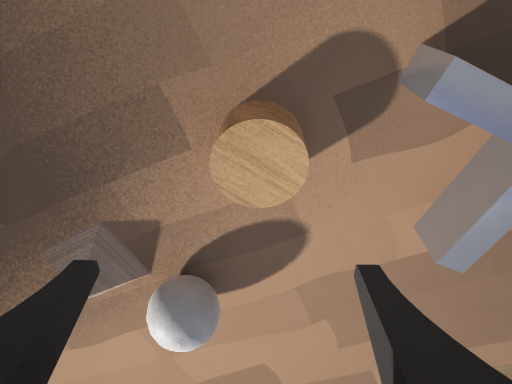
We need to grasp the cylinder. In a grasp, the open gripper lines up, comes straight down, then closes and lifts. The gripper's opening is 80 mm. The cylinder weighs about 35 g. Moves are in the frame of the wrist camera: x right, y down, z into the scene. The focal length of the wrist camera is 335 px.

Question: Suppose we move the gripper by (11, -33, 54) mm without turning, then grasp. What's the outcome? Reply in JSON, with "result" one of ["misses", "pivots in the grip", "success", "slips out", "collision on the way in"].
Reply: {"result": "misses"}

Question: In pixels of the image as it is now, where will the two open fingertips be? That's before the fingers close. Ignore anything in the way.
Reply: (174, 170) and (343, 172)

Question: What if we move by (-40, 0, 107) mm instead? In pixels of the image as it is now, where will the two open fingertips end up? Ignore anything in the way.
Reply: (115, 228) and (241, 230)

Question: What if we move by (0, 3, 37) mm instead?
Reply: (139, 254) and (328, 257)
